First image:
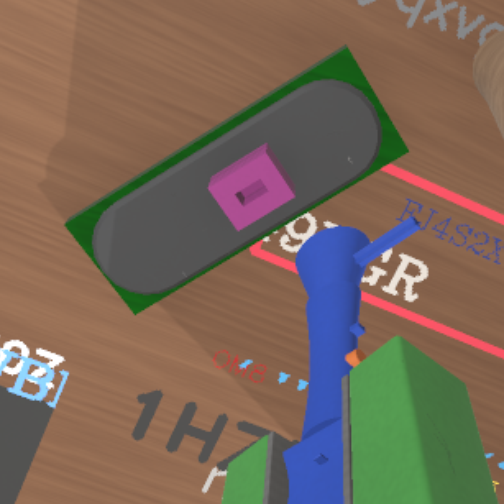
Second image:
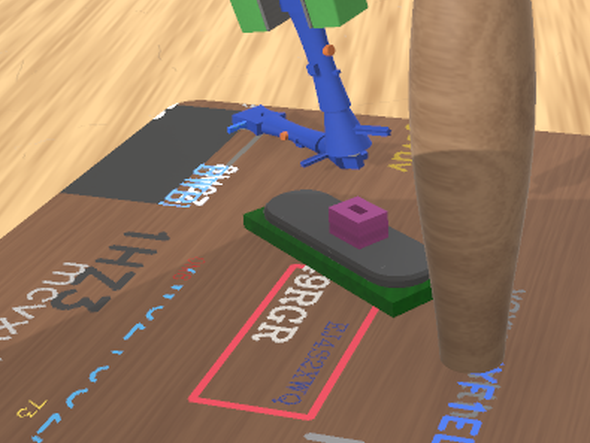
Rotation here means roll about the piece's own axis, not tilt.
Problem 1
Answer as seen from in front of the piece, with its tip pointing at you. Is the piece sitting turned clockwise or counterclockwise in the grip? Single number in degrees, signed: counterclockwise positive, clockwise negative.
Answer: 7
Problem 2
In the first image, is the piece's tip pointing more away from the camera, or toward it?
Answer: Away
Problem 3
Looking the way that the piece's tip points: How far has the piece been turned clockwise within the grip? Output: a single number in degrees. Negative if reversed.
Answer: 7
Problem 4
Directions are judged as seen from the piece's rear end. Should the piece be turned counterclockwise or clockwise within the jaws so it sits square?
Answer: Counterclockwise
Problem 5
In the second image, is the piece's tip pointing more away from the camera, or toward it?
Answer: Away
